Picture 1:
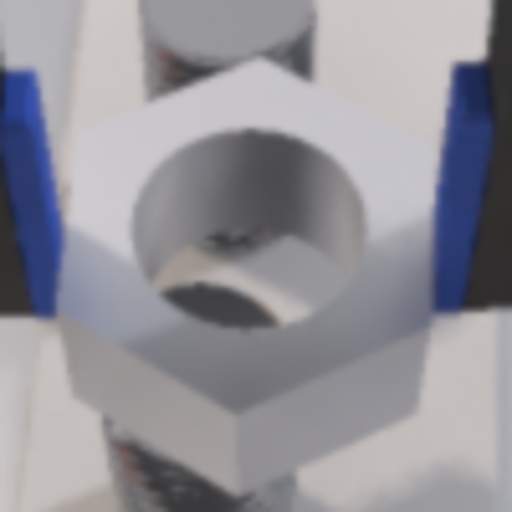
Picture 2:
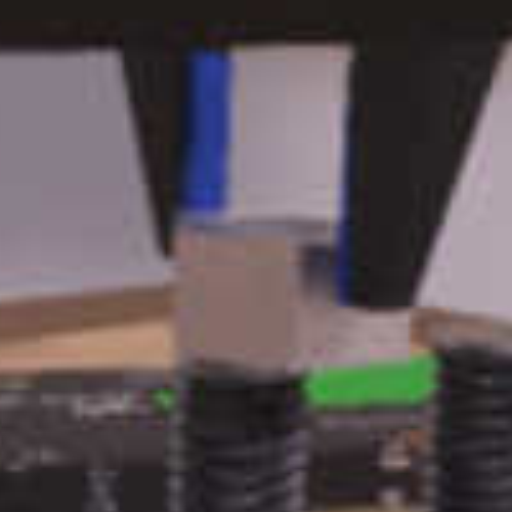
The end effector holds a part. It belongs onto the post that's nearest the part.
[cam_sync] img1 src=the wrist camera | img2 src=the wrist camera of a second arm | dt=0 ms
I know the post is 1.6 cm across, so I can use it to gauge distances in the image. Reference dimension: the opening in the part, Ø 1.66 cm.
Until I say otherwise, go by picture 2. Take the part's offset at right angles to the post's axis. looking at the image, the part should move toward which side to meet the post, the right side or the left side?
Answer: the left side
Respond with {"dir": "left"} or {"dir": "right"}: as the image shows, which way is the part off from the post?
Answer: {"dir": "right"}
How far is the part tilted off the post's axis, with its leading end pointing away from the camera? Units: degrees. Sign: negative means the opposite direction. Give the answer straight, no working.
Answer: 0
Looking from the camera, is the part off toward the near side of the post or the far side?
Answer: Near side
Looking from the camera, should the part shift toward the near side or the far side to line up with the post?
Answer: Far side
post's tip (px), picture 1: (196, 366)
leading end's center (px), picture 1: (250, 321)
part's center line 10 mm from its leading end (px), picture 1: (249, 252)
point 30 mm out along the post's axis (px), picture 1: (181, 141)
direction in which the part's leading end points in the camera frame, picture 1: [0.08, 0.57, 0.81]
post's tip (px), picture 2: (242, 355)
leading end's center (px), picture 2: (286, 345)
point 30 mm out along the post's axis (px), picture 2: (253, 90)
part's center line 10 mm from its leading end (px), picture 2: (289, 257)
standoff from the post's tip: 1.7 mm
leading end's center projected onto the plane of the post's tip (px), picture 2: (285, 360)
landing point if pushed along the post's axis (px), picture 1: (250, 332)
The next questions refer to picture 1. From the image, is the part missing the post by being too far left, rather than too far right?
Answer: No
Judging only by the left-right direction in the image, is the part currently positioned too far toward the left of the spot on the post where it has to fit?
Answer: No
